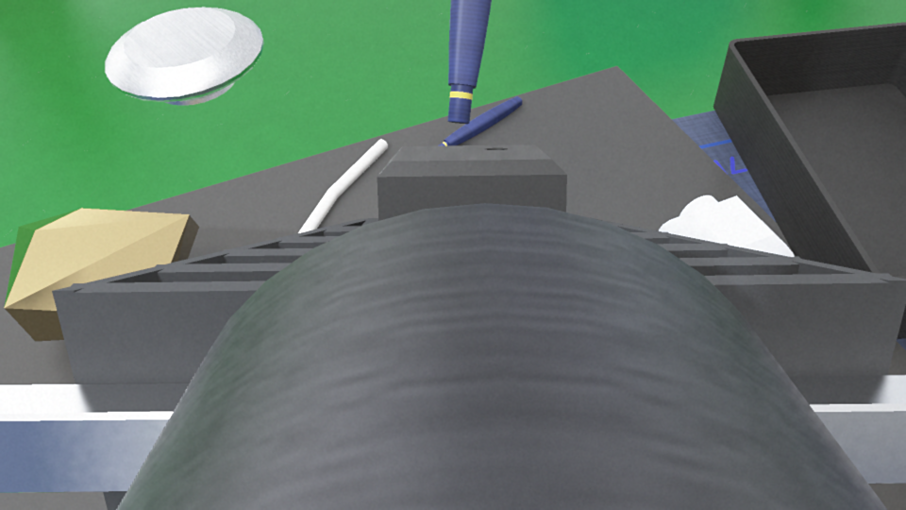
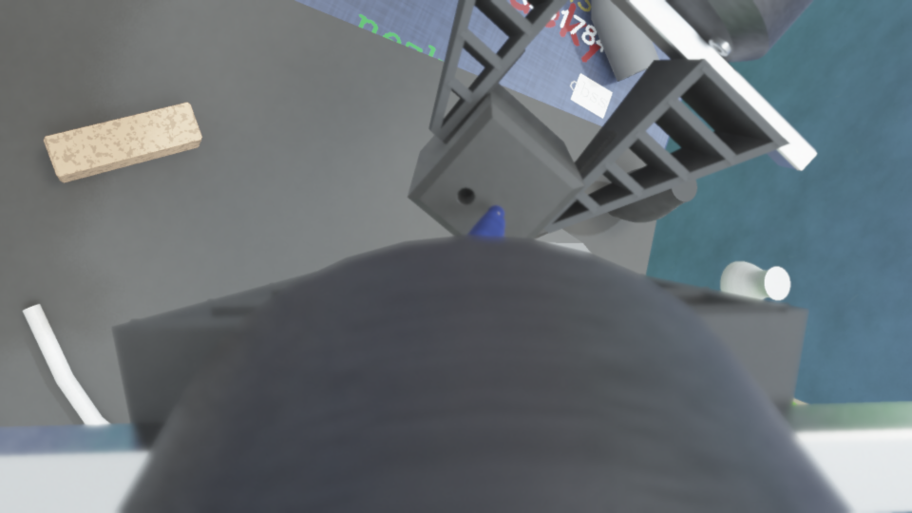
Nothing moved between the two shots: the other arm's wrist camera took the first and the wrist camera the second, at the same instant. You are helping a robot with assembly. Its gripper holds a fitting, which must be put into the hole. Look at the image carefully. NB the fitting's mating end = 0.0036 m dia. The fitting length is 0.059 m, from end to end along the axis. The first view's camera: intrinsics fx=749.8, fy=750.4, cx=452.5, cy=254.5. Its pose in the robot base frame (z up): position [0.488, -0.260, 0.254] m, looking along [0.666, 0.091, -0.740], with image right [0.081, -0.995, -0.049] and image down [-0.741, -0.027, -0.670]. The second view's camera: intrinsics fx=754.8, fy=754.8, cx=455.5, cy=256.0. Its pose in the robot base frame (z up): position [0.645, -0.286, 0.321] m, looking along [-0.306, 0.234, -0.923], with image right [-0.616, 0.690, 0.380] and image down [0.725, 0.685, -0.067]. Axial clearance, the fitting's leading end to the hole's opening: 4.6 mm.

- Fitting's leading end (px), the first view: x=458, y=122
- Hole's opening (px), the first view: x=496, y=149
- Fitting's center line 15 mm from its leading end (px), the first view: x=468, y=27
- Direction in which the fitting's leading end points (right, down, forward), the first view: [-0.10, 0.99, 0.10]
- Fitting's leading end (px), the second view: x=496, y=213
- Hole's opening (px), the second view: x=465, y=196
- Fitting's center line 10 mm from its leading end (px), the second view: x=488, y=229
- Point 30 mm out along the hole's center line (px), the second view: x=464, y=246
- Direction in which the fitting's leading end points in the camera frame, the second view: [0.20, -0.38, 0.90]
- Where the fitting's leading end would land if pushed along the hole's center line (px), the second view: x=495, y=206
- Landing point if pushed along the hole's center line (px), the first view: x=458, y=151
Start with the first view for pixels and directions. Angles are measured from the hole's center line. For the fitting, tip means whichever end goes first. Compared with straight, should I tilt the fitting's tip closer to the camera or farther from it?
Farther from the camera.
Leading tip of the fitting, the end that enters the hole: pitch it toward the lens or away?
Away
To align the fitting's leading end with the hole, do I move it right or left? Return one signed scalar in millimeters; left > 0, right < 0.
-6.2
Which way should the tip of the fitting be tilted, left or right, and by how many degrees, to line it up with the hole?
Right, 7 degrees
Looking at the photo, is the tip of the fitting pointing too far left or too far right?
It's pointing too far left.
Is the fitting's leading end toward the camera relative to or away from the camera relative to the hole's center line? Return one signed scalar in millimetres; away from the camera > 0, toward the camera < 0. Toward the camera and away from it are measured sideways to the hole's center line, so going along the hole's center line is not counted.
-2.7
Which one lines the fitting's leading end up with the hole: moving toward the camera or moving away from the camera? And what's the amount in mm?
Away, 2.7 mm
